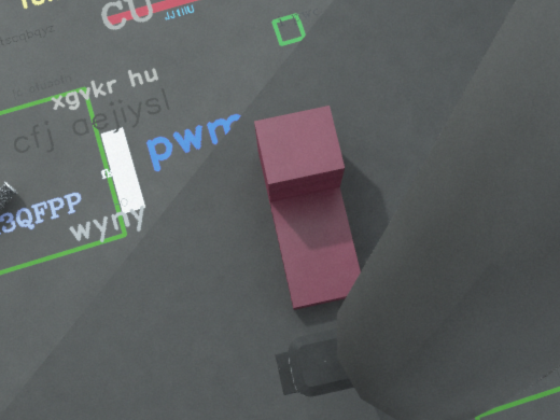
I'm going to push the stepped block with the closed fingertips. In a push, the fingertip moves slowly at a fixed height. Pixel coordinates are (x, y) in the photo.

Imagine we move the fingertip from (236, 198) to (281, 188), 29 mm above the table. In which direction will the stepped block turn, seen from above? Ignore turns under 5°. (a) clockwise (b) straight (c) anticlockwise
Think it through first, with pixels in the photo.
In the photo, it goes mostly right.
The center of mass is at (304, 186).
The push's line passes through the center of mass.
Pushing right, through the center of mass, slides it with almost no turn.
Answer: b
